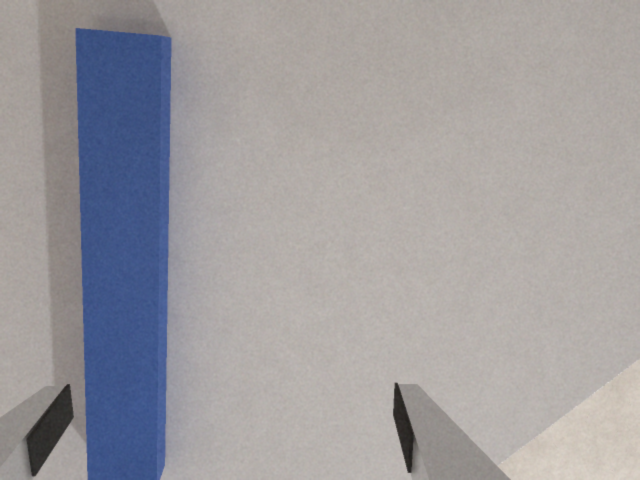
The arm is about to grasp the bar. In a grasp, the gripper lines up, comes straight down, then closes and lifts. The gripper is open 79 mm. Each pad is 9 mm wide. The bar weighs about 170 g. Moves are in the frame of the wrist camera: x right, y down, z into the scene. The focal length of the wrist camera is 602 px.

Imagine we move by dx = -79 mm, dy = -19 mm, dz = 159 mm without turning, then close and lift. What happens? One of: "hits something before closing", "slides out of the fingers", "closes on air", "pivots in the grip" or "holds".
holds

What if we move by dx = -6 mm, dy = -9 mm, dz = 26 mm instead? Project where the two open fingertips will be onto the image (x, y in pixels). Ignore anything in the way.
(89, 346) and (363, 345)

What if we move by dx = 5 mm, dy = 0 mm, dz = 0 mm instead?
(93, 400) and (414, 398)

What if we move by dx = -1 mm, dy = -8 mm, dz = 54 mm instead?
(134, 334) and (370, 333)
